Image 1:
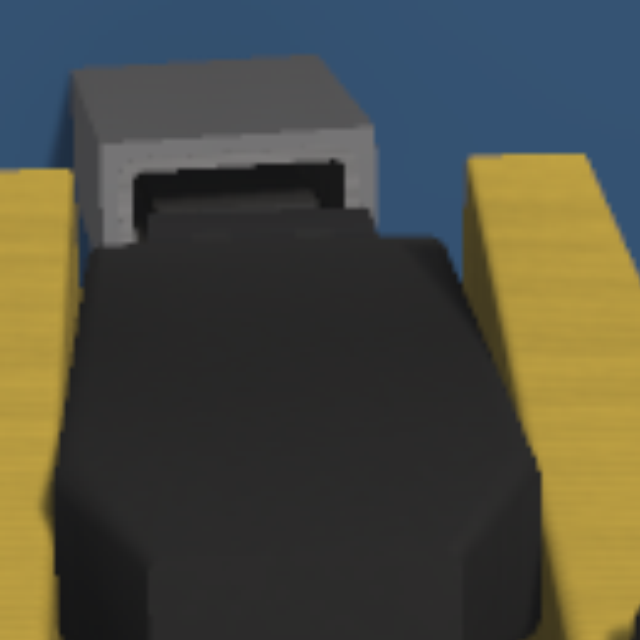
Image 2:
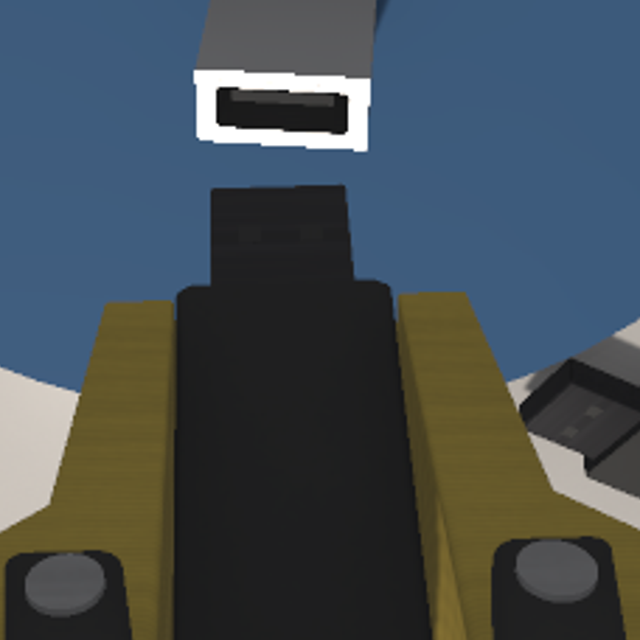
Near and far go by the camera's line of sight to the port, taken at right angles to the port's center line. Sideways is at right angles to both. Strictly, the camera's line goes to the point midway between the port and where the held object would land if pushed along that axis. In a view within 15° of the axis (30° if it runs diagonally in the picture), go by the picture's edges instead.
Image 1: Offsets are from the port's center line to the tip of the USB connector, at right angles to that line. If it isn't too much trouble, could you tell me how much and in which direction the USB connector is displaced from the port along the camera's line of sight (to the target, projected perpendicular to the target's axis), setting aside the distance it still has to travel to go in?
1.3 mm toward the camera
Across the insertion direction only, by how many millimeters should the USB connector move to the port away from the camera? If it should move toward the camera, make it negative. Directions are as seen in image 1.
+1.3 mm
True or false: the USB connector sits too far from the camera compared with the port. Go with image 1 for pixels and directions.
False
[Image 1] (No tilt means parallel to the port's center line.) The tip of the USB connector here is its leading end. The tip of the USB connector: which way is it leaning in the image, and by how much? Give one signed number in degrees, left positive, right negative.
-5°
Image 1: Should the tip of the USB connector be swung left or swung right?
It should be swung left.
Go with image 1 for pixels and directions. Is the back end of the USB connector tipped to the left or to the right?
left
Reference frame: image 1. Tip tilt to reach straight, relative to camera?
7° toward the camera.
